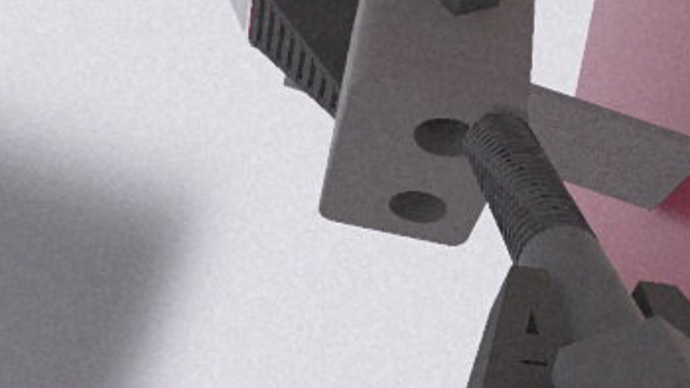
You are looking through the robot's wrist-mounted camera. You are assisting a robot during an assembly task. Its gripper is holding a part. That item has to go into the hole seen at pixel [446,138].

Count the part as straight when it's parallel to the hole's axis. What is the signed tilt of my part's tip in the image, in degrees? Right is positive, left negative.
-12°
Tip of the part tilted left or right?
Left
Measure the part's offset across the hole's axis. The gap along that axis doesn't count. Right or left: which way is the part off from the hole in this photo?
It's off to the right.
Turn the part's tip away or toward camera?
toward
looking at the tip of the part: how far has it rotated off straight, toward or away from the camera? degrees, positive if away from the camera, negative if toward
+32°
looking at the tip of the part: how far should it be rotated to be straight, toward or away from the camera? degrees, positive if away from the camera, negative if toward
-32°
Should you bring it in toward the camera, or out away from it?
Out away from it
